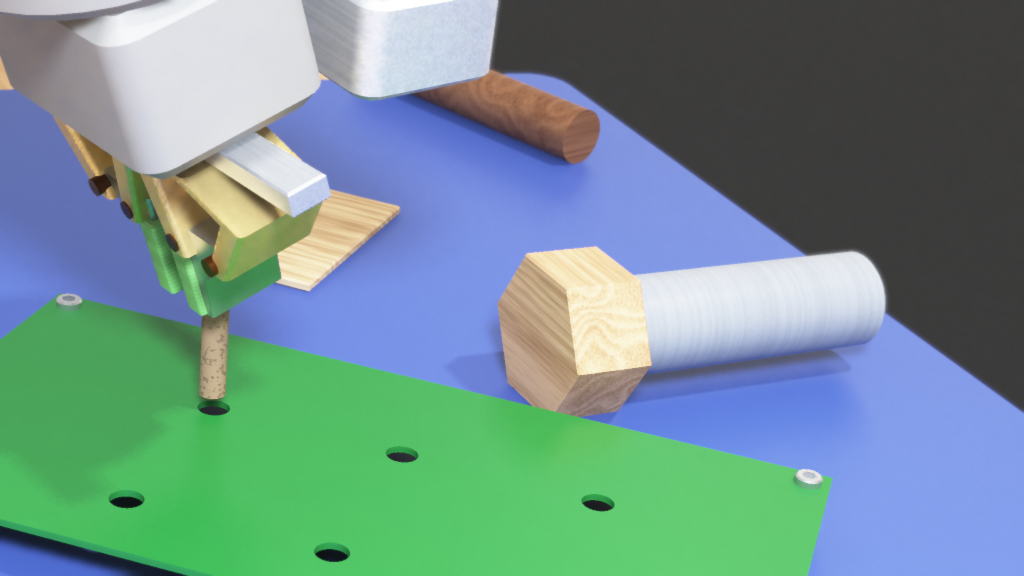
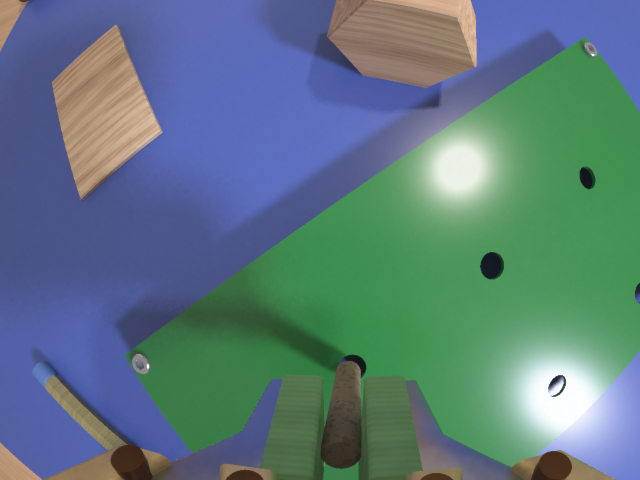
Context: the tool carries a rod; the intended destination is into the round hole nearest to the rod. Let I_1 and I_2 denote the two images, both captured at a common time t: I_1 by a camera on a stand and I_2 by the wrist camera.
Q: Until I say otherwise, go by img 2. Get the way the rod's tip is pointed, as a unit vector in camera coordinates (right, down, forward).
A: [0.11, 0.05, 0.99]

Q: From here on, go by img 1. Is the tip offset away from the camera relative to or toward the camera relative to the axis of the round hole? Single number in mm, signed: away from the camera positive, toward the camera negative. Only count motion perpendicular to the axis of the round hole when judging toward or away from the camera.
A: 1

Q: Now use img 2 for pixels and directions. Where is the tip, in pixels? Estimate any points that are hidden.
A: (348, 371)

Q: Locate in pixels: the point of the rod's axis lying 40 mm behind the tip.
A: (340, 454)

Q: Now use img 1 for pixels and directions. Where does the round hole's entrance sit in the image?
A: (213, 407)

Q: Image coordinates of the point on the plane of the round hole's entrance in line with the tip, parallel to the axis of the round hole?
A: (211, 405)

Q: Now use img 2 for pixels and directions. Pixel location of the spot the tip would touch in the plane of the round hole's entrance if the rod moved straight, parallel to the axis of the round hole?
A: (348, 368)

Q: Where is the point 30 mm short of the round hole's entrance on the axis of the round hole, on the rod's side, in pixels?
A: (354, 417)

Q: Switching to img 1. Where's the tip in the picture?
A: (212, 395)

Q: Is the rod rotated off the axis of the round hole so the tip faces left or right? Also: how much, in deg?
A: Right, 1°

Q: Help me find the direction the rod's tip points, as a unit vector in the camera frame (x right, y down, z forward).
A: [-0.10, 0.92, 0.38]

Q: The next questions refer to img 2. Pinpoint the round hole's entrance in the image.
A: (352, 368)

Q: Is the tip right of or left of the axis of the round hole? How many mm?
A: Left, 1 mm

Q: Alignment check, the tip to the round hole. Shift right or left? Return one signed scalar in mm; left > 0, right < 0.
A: -1

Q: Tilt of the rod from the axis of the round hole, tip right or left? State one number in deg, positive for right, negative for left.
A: 2
